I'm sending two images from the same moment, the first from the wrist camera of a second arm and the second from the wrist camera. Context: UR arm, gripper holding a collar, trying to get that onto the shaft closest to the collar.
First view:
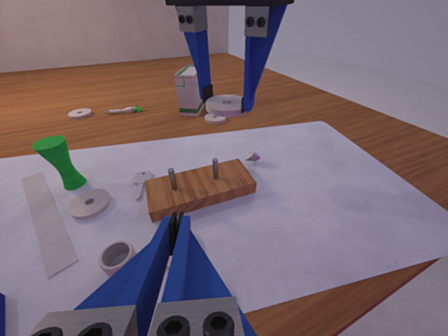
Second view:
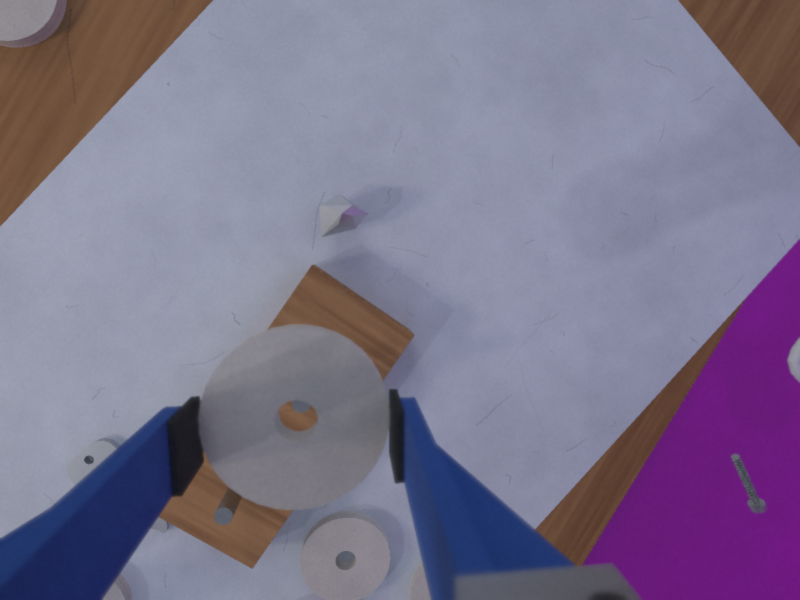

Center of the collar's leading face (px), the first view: x=227, y=108
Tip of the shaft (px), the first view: x=215, y=159
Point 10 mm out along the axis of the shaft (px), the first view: x=214, y=152
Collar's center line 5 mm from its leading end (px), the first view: x=227, y=103
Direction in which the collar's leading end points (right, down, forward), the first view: [0.00, 0.77, 0.64]
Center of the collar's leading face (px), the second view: x=299, y=411
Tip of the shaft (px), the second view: x=301, y=403
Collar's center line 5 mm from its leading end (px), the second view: x=296, y=419
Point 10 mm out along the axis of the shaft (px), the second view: x=298, y=413
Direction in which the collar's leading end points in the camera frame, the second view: [-0.12, -0.10, 0.99]
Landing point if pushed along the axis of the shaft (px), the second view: x=316, y=359
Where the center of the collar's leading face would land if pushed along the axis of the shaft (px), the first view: x=227, y=154
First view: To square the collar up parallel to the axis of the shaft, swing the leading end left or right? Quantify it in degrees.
0°
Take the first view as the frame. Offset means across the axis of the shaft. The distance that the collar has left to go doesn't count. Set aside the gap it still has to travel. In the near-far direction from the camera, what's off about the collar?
It's too far from the camera.
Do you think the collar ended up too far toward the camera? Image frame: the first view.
No
